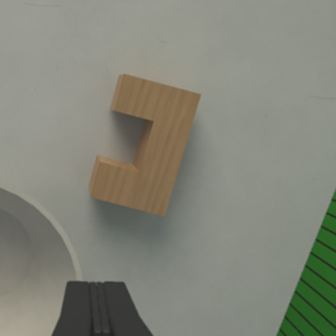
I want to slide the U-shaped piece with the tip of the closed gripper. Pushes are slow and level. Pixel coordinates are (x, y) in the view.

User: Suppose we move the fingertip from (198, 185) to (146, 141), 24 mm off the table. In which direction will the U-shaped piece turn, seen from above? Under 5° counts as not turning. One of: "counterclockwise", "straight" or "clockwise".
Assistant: straight
